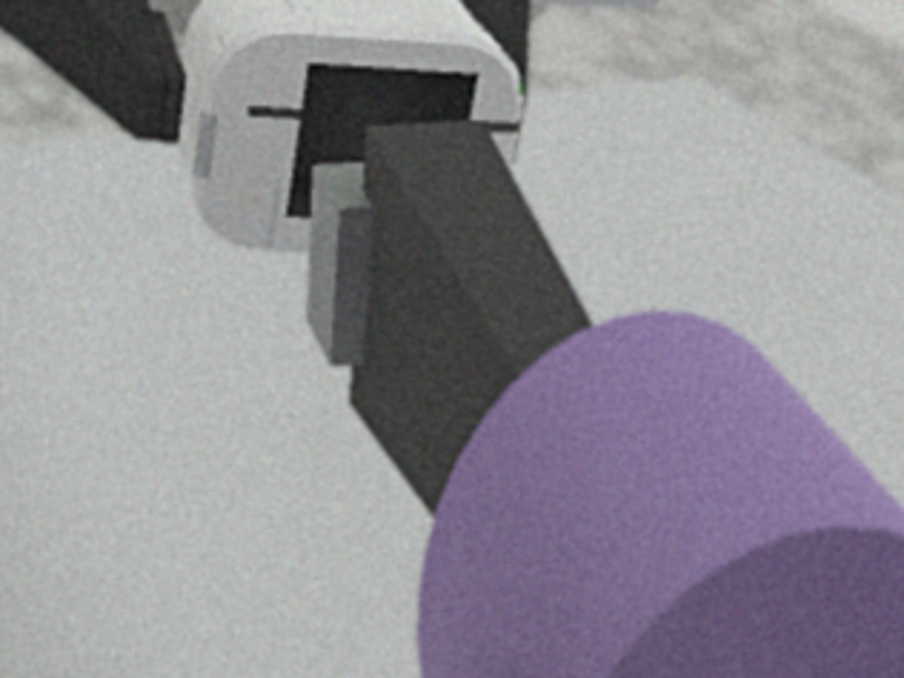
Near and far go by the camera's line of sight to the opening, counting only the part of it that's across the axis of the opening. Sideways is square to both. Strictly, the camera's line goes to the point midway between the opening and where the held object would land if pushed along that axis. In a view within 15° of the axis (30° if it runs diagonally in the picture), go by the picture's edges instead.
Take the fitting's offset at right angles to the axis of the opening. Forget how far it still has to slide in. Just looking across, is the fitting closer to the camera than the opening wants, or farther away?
farther away
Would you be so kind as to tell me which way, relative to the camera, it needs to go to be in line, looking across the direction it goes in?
Toward the camera
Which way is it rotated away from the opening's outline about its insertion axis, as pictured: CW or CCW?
CCW
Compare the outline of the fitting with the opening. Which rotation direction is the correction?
Clockwise
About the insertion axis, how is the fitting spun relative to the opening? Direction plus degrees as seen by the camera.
CCW 5.8°
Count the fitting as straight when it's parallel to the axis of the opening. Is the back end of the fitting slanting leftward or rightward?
It slants rightward.
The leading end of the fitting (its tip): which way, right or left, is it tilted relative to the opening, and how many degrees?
Left, 2.5°
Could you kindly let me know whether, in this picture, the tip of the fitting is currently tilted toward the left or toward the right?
The tip is tilted toward the left.
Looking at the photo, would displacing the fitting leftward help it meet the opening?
No
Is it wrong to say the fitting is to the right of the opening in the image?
Yes
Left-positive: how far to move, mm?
-2.9 mm
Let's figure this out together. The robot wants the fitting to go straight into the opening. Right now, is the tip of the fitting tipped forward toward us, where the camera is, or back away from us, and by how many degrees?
Forward toward us, 4.6 degrees.
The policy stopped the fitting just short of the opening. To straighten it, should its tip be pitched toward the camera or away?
Its tip should be pitched away from the camera.
